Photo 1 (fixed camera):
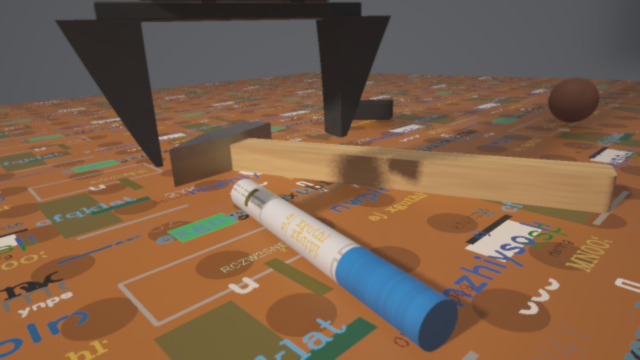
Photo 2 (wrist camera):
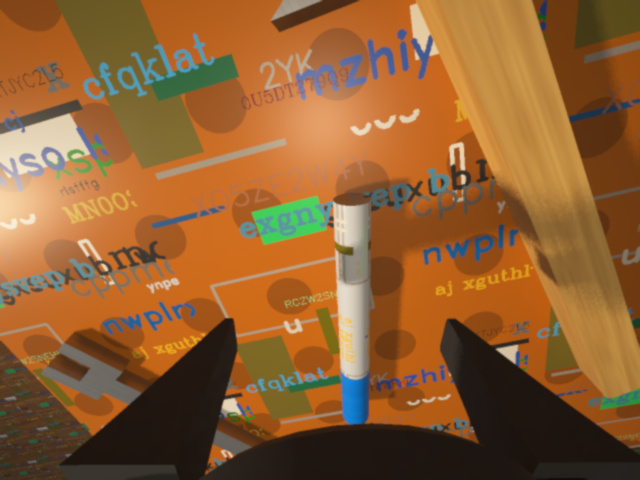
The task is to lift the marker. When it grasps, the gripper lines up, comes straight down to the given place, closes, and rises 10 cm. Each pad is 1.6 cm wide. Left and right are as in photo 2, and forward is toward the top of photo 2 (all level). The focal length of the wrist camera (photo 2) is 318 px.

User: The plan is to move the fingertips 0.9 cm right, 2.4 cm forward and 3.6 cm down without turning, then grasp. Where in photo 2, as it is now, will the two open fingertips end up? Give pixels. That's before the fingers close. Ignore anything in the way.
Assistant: [267, 234] and [443, 234]

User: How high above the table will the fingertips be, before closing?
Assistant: 0.7 cm

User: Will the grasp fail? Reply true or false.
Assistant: false

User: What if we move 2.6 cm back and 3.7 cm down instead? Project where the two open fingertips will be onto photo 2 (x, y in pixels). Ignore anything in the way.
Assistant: [257, 319] and [409, 319]

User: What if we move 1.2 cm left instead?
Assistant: [203, 333] and [410, 333]

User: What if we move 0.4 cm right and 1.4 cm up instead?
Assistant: [239, 363] and [470, 363]

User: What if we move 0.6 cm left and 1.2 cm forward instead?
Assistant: [214, 308] and [431, 309]

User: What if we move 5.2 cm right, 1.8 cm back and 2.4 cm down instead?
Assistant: [361, 325] and [526, 325]

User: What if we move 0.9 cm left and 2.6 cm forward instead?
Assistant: [201, 276] and [430, 277]
